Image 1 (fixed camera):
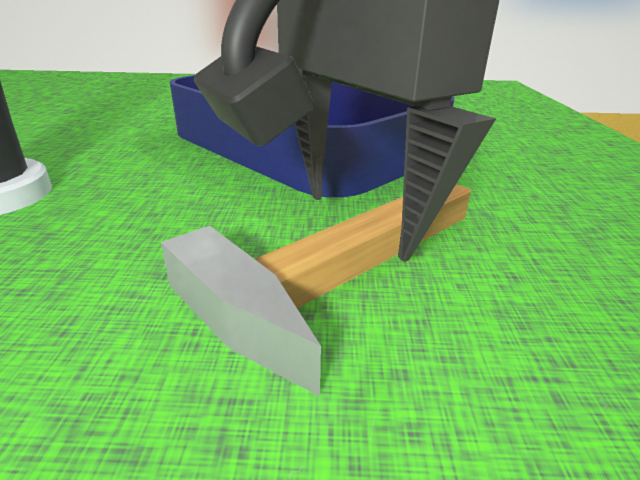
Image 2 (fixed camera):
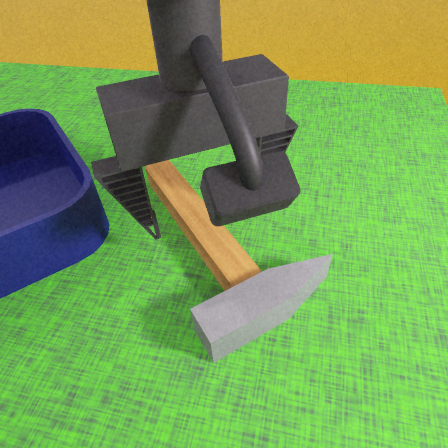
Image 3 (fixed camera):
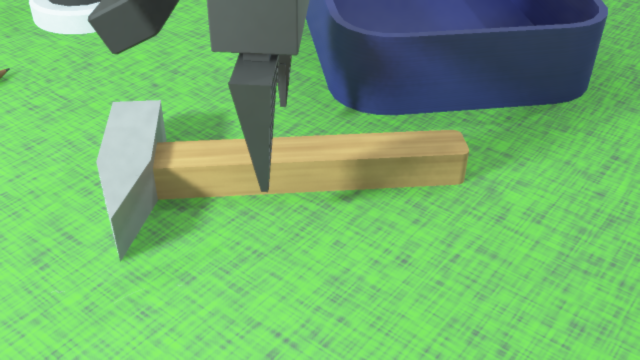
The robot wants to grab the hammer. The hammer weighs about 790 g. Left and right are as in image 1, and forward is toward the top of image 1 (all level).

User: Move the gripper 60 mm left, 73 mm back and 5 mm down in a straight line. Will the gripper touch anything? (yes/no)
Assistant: yes
